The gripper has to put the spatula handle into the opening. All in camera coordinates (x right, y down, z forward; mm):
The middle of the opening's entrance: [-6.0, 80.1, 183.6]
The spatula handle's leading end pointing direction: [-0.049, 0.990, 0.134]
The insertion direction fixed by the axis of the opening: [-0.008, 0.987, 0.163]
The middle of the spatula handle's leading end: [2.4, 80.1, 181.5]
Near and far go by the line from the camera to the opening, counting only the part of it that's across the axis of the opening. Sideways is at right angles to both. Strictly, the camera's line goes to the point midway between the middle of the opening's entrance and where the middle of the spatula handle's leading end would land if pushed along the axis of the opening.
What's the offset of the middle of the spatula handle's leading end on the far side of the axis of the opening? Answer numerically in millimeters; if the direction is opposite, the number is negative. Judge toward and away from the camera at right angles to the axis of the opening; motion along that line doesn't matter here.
-2.0

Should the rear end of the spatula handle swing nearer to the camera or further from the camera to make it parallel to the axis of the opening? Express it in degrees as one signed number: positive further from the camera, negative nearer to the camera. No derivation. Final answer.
-2

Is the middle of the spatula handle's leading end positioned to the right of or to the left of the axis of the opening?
right

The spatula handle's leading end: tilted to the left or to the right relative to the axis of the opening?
left
